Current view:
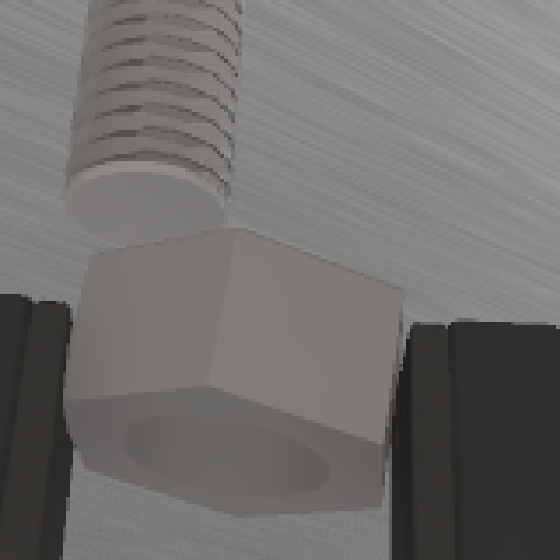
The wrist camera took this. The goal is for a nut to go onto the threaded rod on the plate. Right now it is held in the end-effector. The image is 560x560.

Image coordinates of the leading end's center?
(251, 310)
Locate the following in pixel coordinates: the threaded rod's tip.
(145, 212)
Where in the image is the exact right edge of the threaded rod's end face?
(228, 218)
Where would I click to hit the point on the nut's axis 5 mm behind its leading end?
(235, 396)
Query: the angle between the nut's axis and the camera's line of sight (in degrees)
64 degrees
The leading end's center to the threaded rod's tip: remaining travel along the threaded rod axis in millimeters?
7.8 mm
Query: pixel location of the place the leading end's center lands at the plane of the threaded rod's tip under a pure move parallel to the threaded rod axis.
(258, 183)
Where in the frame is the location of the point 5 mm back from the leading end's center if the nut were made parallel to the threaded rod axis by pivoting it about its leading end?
(246, 397)
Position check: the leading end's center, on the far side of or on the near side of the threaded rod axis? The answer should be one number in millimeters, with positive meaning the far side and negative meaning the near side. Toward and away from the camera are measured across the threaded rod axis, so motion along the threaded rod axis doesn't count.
-4.2
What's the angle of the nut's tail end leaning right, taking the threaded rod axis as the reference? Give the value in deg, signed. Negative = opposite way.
-7
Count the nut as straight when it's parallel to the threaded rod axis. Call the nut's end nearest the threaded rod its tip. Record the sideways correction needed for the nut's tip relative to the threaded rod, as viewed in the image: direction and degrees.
Left, 7°
